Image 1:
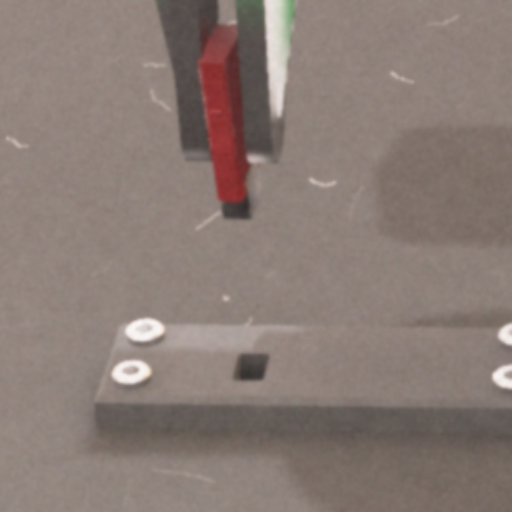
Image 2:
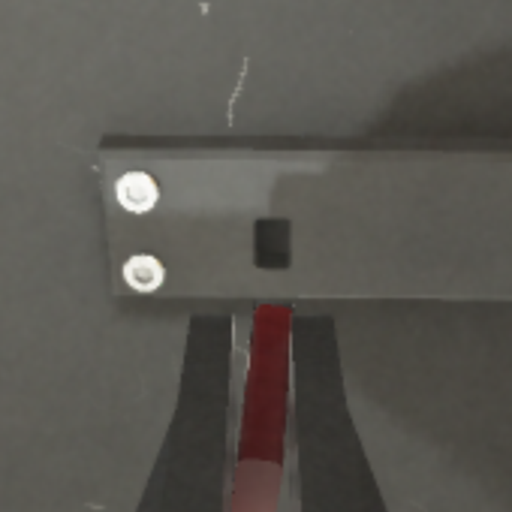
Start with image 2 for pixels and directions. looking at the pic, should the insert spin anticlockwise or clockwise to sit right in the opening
anticlockwise
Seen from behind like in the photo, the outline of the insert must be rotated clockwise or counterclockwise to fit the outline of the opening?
counterclockwise
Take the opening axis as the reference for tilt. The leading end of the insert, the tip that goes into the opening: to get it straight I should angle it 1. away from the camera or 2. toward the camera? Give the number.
1
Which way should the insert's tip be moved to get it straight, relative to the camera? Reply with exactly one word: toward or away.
away
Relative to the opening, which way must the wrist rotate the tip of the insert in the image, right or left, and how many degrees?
Left, 2 degrees
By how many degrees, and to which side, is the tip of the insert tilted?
2° to the right
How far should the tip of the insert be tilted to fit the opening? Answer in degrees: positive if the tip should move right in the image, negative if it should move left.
-2°
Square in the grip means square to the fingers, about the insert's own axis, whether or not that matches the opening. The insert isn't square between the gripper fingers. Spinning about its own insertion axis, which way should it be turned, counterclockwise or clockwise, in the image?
counterclockwise
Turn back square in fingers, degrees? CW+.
-6°
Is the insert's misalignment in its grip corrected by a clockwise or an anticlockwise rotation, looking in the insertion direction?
Anticlockwise
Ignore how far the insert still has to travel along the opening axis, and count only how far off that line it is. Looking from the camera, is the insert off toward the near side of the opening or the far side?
Near side
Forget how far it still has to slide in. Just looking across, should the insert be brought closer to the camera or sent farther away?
farther away
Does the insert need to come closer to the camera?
No.
